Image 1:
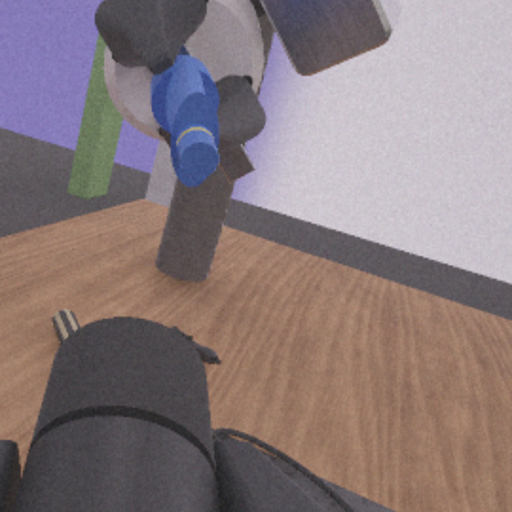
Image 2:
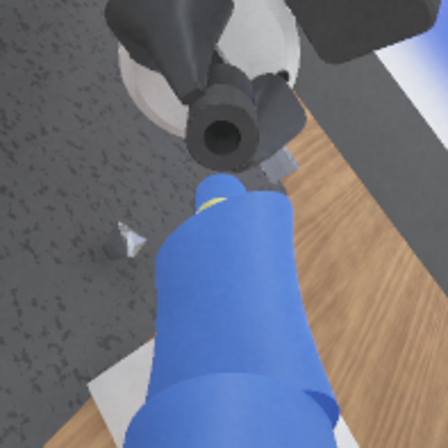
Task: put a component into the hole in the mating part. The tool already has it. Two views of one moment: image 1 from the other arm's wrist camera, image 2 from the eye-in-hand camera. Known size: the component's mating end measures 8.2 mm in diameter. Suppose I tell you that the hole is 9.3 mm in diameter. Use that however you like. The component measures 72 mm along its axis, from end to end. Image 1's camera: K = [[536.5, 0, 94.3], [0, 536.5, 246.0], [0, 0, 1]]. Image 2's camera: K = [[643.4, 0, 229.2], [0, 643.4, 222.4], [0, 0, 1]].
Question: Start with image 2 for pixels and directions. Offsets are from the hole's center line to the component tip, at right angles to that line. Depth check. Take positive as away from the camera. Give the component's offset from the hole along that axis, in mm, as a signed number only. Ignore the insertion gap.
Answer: -13.1
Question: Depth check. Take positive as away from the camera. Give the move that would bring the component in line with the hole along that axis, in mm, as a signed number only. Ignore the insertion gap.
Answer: +13.1
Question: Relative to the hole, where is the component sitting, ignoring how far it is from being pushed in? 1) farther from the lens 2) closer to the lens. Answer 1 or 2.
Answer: 2
